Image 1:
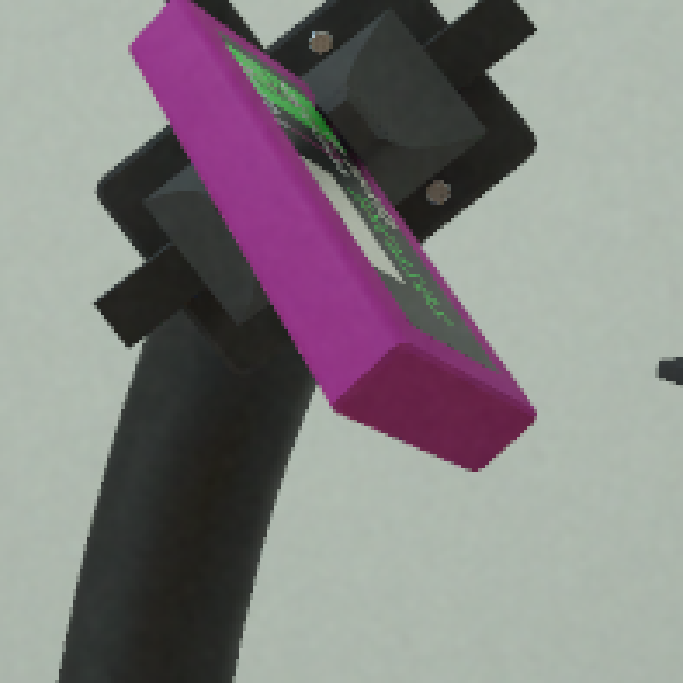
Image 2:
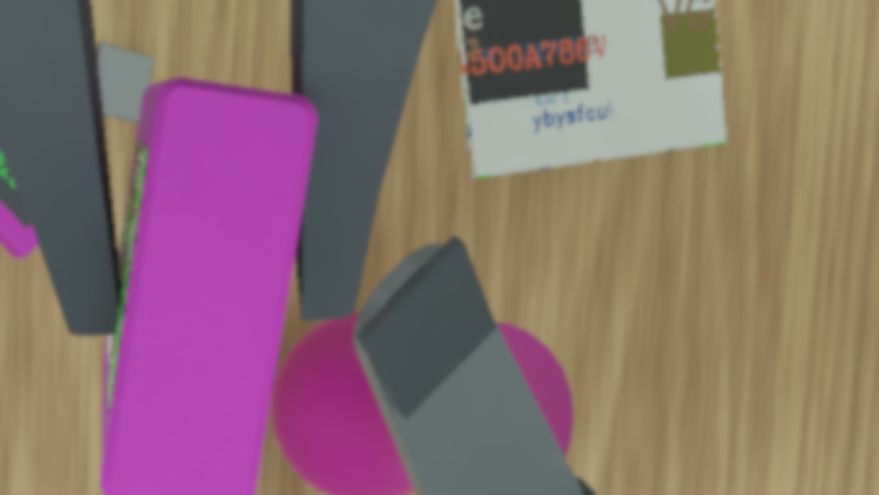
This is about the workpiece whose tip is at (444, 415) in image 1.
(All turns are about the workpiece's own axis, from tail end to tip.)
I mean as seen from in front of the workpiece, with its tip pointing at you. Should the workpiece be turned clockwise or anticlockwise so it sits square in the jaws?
clockwise
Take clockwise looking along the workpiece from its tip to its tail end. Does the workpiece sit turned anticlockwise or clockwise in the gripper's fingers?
anticlockwise
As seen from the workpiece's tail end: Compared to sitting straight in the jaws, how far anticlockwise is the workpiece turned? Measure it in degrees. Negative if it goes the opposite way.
-13
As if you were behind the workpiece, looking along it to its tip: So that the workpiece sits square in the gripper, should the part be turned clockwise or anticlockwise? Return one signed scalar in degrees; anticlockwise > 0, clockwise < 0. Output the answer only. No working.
13
